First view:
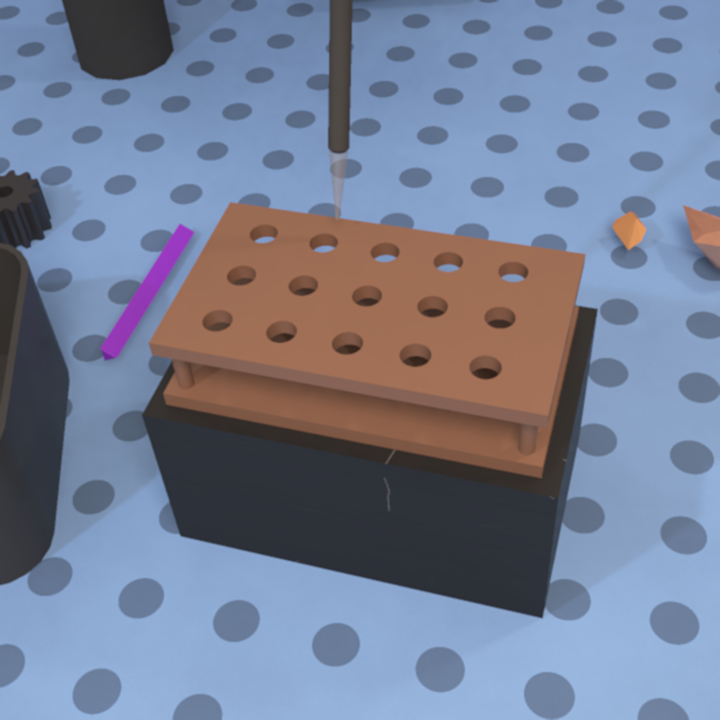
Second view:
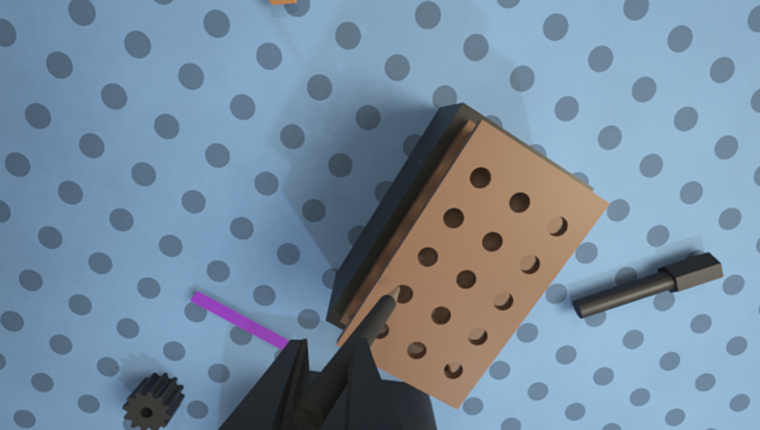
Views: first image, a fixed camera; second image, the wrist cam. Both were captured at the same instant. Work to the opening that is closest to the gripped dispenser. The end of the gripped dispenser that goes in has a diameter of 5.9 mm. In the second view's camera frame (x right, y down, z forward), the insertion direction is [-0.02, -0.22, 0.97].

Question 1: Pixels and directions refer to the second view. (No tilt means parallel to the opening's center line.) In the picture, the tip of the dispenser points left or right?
right

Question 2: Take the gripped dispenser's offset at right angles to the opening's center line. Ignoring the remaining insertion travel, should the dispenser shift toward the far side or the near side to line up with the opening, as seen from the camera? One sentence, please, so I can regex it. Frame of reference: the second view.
It should shift toward the far side.
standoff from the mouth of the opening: 6.1 mm
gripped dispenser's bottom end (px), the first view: x=337, y=219
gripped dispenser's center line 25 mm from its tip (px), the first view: x=338, y=142
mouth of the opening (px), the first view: x=323, y=242
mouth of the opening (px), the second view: x=403, y=294
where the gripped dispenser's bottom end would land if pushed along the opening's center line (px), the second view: x=397, y=282
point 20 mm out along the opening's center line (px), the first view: x=318, y=192
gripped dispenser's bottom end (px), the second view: x=398, y=287
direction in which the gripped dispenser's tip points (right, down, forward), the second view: [0.22, -0.07, 0.97]
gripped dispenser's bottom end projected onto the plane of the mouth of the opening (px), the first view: x=338, y=234

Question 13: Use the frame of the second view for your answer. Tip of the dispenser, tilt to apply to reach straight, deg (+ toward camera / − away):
11°

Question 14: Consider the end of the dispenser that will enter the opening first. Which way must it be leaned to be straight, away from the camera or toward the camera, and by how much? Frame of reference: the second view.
Toward the camera, 11°

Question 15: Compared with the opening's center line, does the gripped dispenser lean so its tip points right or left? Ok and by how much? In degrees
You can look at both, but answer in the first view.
6° left

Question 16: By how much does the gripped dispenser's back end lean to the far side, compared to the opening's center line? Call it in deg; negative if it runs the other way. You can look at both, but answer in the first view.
15

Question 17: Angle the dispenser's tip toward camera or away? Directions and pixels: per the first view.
away
